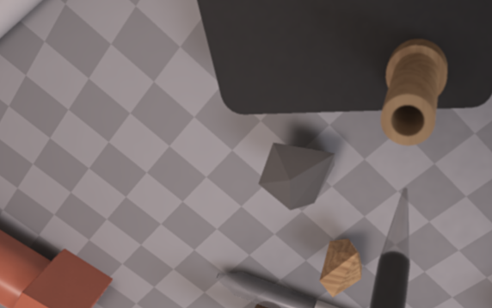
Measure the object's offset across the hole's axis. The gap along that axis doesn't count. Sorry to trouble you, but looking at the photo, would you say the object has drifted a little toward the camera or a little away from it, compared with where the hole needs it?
away
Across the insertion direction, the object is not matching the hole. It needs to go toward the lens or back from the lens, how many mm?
Toward the lens, 17.9 mm.
